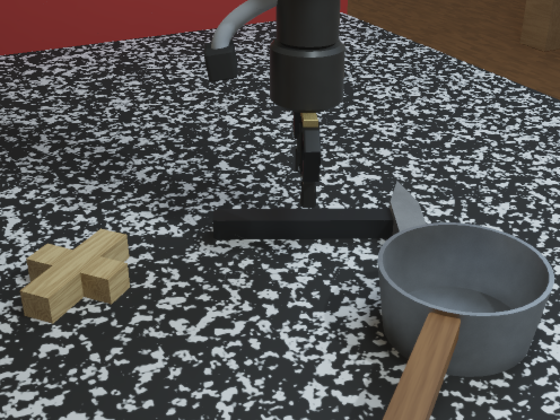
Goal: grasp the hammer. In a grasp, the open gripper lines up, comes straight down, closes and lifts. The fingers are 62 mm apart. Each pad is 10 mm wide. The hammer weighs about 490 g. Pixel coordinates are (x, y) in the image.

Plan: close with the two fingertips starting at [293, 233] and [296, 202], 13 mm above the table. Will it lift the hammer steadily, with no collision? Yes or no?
No
